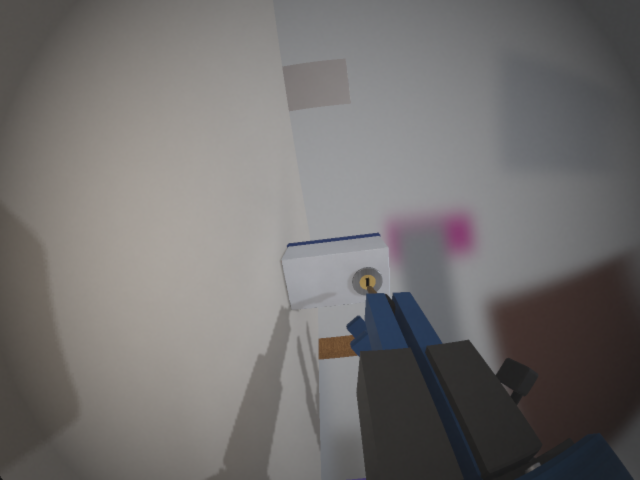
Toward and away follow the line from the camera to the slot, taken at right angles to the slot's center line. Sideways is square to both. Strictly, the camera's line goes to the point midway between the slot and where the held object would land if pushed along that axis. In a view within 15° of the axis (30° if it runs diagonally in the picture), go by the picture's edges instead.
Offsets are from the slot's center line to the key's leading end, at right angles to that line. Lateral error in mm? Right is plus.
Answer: -1.3 mm
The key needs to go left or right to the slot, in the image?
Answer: Right
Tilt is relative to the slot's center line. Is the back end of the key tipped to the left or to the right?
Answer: right
